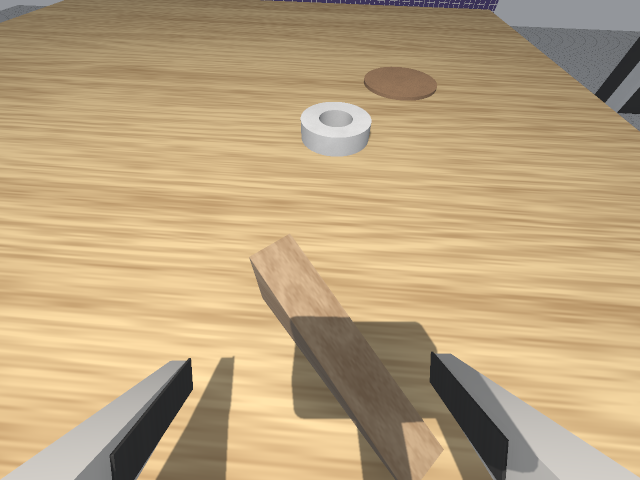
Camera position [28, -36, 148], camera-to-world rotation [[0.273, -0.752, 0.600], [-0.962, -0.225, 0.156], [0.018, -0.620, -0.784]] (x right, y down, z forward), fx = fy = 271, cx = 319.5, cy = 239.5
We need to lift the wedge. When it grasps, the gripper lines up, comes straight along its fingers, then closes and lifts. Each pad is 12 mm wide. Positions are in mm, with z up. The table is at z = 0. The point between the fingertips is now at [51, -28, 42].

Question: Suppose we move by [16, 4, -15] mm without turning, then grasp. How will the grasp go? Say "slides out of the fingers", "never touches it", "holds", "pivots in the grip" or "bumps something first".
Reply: slides out of the fingers

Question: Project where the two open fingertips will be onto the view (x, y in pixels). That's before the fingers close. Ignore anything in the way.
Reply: [215, 340] and [409, 335]

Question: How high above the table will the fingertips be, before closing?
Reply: 27 mm

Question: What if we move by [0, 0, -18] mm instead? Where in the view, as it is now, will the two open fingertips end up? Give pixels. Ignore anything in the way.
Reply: [207, 383] and [415, 377]

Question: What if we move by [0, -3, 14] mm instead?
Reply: [184, 365] and [453, 358]

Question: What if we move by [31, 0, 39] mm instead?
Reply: [203, 239] and [473, 236]
